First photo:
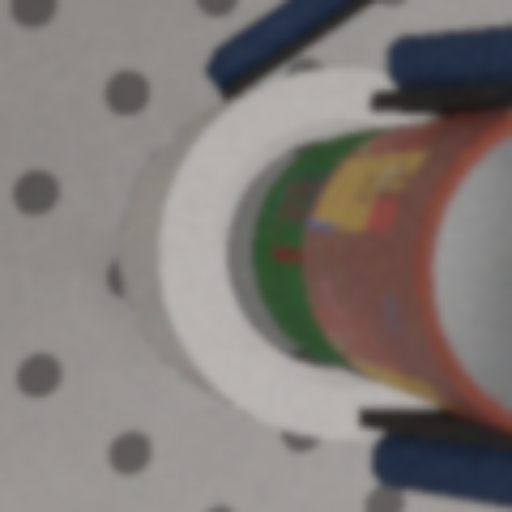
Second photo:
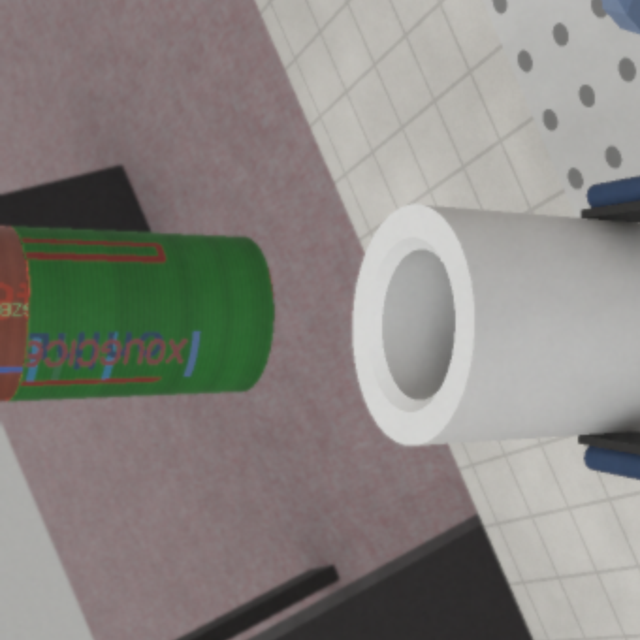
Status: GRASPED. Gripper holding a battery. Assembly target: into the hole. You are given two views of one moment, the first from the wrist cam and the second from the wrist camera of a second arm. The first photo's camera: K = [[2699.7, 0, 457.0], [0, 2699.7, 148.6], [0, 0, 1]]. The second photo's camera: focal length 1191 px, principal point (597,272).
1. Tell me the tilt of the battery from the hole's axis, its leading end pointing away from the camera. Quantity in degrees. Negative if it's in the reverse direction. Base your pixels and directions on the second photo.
0
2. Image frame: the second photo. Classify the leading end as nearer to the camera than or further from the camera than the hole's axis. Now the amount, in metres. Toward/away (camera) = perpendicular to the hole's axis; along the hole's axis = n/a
0.0010 m further
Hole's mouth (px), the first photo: (344,253)
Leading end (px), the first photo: (371,251)
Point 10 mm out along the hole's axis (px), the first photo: (364,253)
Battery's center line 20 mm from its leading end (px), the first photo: (422,256)
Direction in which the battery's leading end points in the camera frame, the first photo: [-0.20, 0.02, 0.98]
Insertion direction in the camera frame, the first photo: [-0.20, 0.03, 0.98]
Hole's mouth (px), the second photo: (408,324)
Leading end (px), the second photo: (245,314)
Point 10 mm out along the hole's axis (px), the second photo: (337,323)
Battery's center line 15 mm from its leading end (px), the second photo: (113,313)
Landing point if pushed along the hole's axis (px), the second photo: (405,316)
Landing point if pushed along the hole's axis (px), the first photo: (328,250)
